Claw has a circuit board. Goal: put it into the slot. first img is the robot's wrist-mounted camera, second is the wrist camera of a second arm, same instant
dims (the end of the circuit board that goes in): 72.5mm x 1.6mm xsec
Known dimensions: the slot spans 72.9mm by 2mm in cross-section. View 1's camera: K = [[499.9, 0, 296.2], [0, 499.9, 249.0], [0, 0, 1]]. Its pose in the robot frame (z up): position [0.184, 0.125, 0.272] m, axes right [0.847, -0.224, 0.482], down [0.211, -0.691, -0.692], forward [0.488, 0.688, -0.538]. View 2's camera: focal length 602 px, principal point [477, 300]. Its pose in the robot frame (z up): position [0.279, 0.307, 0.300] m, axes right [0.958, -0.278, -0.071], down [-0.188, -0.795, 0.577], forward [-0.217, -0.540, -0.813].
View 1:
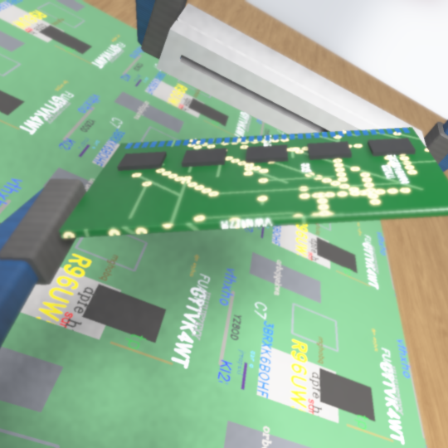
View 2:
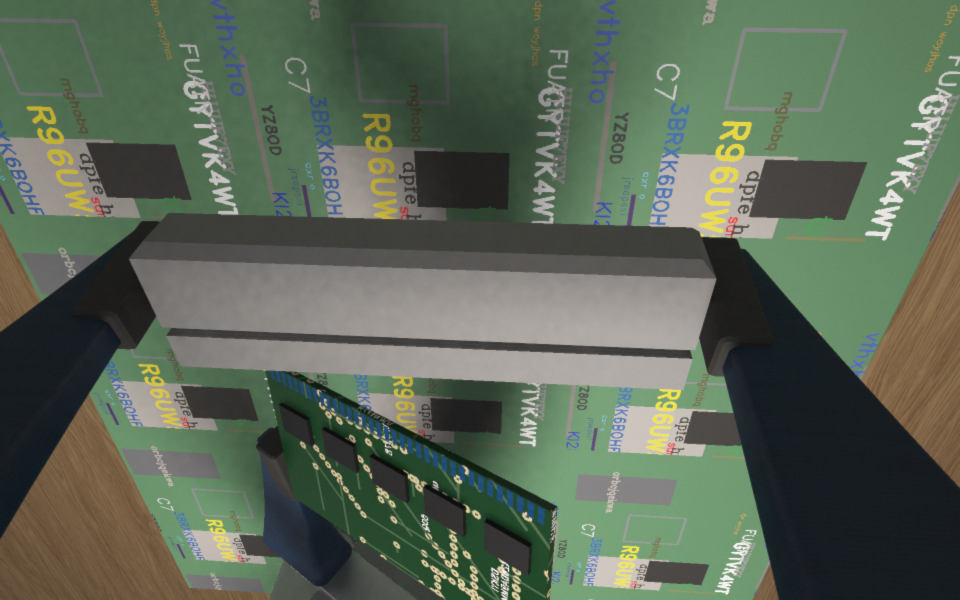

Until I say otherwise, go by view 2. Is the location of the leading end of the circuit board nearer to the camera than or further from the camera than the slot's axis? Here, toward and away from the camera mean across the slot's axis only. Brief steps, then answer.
View 2: leading end at [387, 421], slot at [429, 352]
View 1: leading end at [267, 137], slot at [302, 120]
Let g be the gap along the axis, d the offset away from view 2's camera, and s the offset to the right in view 2
s ≈ -9.0 mm
In view 2 it looks 12.1 mm out along the axis: 0.71 g - 0.7 d - 0.04 s = 12.1
In view 1 it looks 4.9 mm out along the axis: 0.46 g + 0.68 d + 0.57 s = 4.9
Solving: g = 18.6 mm, d = 2.1 mm
So: Further
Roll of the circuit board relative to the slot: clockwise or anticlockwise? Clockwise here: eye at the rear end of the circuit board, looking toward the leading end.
Anticlockwise
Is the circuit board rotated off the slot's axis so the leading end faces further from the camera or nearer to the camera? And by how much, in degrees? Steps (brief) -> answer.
Leading end at [387, 421]
30 mm back along its center line: [398, 528]
If it were straight, that would be at [403, 507]
The difference has a component of 21.1 px nearer to the camera
At about 4.14 px/mm, that's 21.1 / 4.14 = 5.1 mm
Its rear end leans asin(5.1 / 30) = 10° that way, so its leading end points further from the camera
So: 10° further
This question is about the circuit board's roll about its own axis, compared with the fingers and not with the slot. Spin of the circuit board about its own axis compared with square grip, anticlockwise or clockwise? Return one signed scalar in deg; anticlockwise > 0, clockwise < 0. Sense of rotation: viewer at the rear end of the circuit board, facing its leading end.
1
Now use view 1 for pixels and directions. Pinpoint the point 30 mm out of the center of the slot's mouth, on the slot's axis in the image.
[297, 179]
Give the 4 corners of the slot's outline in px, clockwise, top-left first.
[185, 56], [406, 170], [402, 175], [182, 63]
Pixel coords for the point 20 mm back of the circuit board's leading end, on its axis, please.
[266, 170]
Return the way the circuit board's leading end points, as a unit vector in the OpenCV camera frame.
[-0.04, -0.54, 0.84]
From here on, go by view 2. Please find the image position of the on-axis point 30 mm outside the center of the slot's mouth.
[439, 458]
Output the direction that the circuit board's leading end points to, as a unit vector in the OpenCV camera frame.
[-0.01, -0.87, -0.50]
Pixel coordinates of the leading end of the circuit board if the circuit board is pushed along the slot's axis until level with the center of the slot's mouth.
[374, 351]
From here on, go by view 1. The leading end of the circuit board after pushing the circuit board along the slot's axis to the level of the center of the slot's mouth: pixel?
[273, 104]
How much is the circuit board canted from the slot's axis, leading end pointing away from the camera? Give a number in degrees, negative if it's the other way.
9
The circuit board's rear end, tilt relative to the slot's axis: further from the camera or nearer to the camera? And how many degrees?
9° nearer
